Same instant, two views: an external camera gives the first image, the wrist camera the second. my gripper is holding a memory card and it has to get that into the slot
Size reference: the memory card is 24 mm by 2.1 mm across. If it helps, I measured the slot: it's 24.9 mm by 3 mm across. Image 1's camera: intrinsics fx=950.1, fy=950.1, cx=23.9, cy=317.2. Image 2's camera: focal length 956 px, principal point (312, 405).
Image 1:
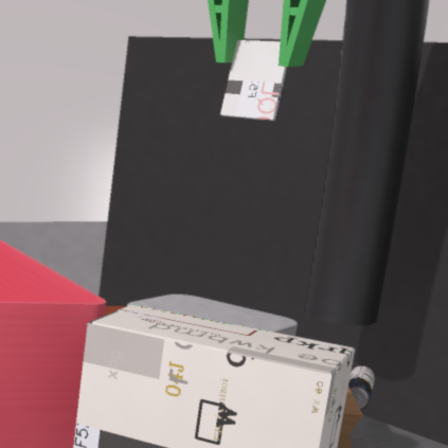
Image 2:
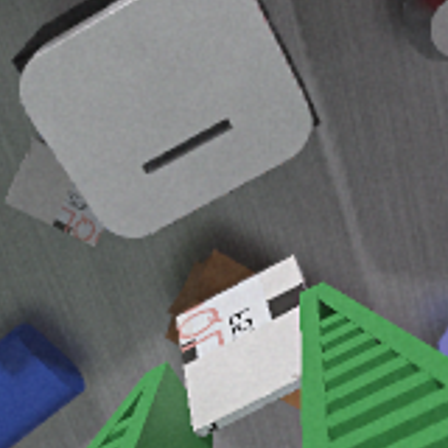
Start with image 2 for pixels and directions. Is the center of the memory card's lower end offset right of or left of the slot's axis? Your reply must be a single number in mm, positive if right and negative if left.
+9.9

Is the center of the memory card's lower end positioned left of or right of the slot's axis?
Right

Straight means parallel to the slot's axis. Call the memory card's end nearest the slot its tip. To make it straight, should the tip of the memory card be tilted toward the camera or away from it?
The tip should be tilted 9° away from the camera.

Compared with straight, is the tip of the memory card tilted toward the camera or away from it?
The tip is tilted 9° toward the camera.

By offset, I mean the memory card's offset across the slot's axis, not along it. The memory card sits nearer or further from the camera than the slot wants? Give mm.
Further, 3.7 mm.

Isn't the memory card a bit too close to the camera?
No

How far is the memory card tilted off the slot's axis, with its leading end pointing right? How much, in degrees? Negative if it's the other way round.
-6

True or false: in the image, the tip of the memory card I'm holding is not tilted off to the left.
False
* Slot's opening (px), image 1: (225, 310)
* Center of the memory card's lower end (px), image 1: (247, 117)
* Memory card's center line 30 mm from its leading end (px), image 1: (263, 46)
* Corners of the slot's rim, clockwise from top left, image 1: (198, 305), (201, 304), (253, 316), (249, 317)
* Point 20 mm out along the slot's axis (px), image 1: (231, 265)
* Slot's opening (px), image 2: (186, 146)
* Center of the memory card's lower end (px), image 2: (236, 290)
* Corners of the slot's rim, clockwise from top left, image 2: (140, 165), (227, 117), (233, 128), (147, 175)
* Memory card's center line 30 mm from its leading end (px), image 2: (261, 393)
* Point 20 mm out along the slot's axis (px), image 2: (185, 170)
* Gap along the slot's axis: 81.2 mm
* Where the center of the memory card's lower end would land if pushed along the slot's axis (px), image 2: (226, 161)
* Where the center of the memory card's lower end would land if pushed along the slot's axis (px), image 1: (219, 305)

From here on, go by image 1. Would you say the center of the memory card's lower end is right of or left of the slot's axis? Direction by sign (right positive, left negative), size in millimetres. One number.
-2.5
